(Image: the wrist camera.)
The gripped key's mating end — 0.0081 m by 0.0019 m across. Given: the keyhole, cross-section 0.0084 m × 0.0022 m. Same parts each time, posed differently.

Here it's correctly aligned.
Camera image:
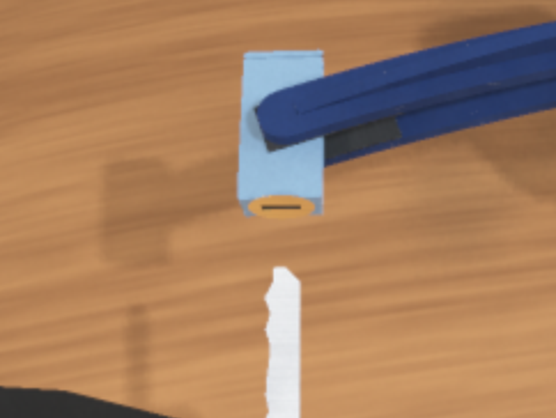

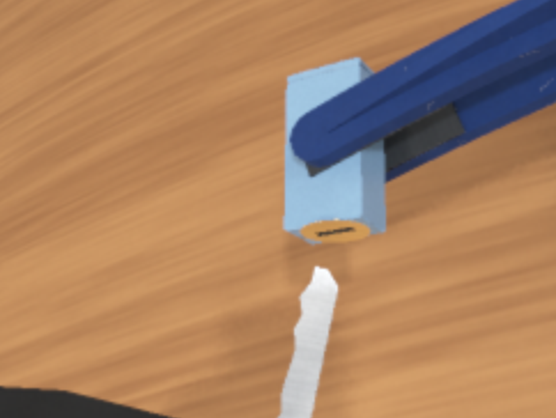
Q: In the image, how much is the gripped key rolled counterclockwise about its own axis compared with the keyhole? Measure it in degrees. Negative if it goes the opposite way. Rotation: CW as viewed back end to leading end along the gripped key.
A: -27

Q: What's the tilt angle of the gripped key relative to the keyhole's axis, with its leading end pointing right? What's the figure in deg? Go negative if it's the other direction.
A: 12

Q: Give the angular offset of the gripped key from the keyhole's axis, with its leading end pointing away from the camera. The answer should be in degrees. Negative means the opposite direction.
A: -7

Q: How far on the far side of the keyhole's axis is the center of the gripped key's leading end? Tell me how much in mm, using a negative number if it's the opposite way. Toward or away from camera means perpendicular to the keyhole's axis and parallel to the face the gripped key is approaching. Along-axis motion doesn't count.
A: 1

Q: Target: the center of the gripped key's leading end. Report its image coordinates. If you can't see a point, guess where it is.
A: [321, 269]

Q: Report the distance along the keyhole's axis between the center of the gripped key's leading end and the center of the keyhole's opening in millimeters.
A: 8 mm

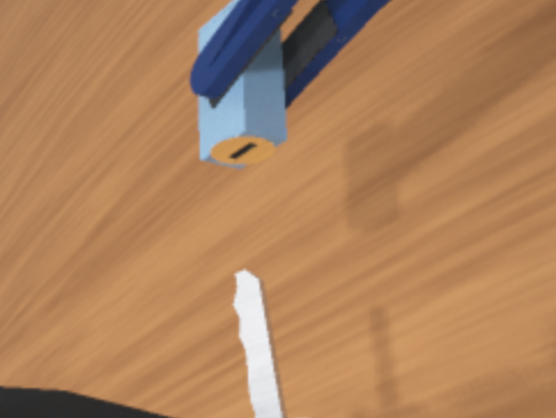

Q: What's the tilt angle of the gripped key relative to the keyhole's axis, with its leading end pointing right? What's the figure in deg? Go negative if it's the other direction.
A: -6

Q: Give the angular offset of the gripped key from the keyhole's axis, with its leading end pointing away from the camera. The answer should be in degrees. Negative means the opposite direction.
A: 1

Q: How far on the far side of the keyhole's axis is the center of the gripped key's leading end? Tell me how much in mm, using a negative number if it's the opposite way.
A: 1

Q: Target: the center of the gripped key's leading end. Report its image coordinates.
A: [243, 272]

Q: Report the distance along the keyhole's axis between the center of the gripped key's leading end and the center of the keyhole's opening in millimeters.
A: 28 mm

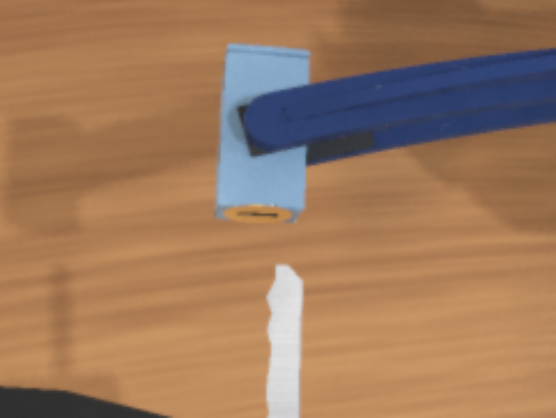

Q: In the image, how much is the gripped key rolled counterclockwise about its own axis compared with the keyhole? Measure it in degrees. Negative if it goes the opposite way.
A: 23

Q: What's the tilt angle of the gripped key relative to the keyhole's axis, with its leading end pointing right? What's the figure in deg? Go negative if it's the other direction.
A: 0

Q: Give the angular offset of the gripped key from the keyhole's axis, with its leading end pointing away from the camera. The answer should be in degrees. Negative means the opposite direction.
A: 0

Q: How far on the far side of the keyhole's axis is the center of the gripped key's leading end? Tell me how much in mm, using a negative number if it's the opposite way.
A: 0

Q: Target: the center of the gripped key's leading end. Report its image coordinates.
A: [283, 266]

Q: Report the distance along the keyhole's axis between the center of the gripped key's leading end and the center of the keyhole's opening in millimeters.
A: 11 mm

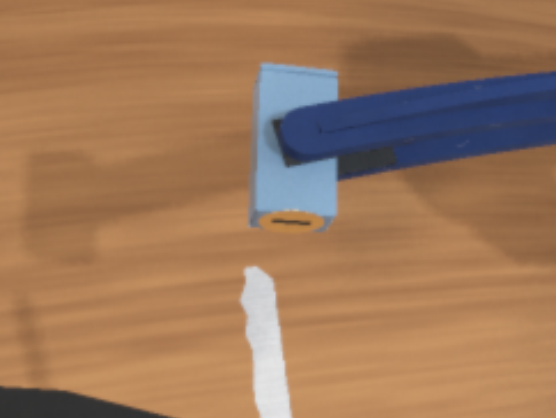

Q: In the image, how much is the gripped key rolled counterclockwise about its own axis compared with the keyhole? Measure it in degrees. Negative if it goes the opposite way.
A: 18

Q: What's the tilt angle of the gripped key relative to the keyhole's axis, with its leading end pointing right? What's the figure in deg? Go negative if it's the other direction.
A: -8

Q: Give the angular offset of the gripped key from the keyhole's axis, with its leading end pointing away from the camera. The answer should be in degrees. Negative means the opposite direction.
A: -7

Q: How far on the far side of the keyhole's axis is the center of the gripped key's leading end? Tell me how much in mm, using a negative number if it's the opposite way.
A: -8

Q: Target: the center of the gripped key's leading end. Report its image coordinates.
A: [251, 267]

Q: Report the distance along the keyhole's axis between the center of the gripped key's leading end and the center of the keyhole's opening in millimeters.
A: 13 mm

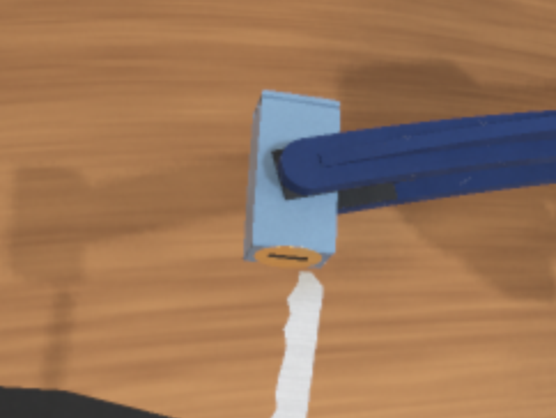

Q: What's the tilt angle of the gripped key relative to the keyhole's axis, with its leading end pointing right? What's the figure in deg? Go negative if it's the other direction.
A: 6

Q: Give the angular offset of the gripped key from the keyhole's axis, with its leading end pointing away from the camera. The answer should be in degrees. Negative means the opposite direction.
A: 4

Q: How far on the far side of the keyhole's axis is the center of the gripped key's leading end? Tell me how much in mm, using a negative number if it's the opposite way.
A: 3

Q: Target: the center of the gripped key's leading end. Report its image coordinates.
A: [305, 273]

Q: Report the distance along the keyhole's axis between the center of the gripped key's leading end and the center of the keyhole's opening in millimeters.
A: 2 mm
